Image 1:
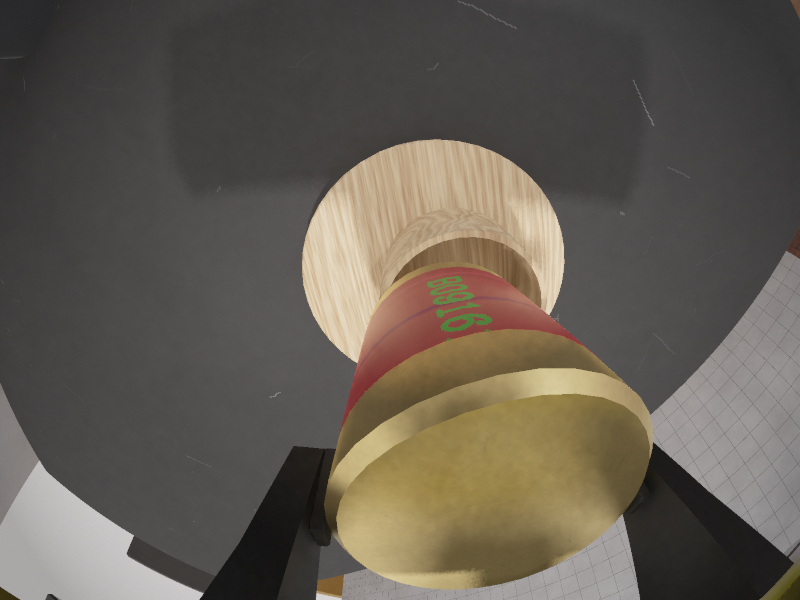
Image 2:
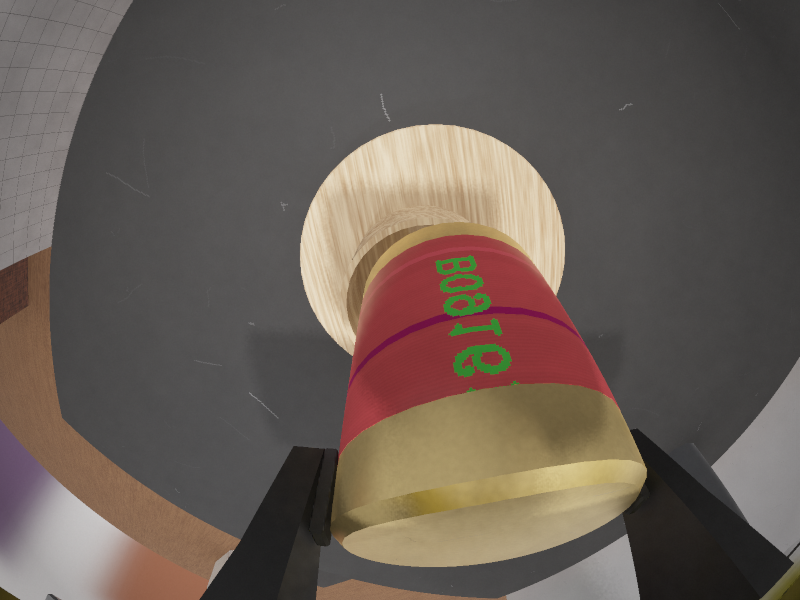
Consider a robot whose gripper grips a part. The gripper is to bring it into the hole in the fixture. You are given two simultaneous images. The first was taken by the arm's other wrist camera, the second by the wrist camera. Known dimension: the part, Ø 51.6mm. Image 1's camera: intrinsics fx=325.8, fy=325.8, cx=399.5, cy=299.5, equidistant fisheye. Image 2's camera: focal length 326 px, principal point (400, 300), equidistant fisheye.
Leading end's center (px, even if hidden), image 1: (449, 342)
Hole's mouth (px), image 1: (465, 315)
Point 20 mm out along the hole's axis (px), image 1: (477, 352)
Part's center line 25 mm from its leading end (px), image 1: (462, 384)
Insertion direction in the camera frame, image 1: [0.01, -0.47, 0.88]
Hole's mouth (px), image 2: (429, 307)
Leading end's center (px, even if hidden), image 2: (452, 302)
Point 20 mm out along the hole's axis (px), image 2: (435, 339)
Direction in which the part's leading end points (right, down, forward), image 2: [0.00, -0.57, 0.82]
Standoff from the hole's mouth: 7.9 mm
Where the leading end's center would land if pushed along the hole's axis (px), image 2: (448, 292)
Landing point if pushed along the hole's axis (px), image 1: (446, 328)

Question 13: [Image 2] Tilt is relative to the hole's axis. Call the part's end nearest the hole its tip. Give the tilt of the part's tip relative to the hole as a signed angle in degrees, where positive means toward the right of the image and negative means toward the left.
+3°

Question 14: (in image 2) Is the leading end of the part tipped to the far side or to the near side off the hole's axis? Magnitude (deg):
11 degrees to the near side

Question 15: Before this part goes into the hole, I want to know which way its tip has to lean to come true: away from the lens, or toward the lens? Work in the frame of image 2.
Away from the lens

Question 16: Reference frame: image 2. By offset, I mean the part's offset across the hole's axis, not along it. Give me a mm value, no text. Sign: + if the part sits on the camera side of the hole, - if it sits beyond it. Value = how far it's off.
3.3

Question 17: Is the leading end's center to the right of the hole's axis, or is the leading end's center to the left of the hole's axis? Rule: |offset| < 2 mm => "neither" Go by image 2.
Right
